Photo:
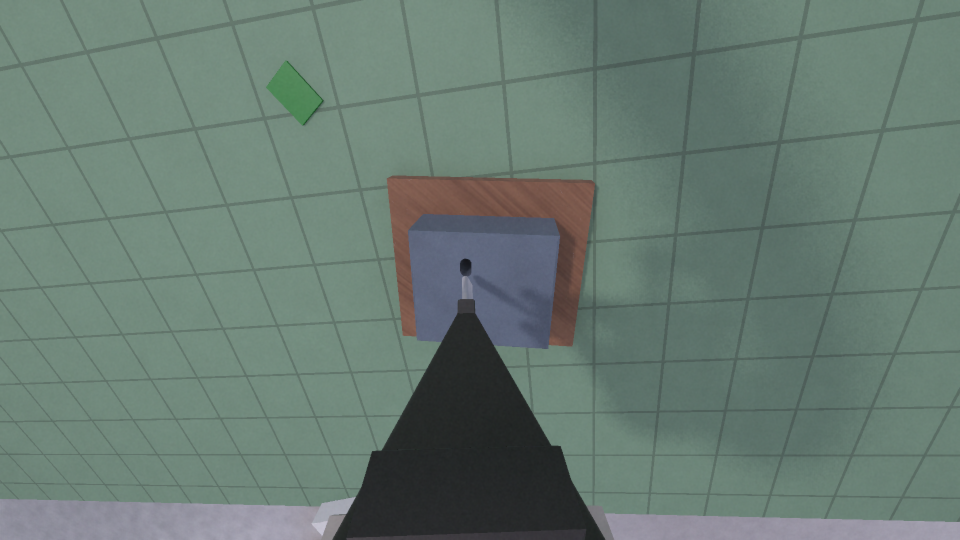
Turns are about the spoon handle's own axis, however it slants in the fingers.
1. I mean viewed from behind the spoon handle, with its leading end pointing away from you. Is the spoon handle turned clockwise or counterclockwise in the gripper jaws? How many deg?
counterclockwise, 28°
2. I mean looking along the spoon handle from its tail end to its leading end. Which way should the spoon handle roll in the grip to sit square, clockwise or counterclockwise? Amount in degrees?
clockwise, 28°
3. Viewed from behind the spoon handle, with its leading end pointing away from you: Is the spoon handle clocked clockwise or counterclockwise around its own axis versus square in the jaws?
counterclockwise
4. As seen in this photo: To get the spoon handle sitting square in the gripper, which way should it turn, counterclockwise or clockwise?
clockwise
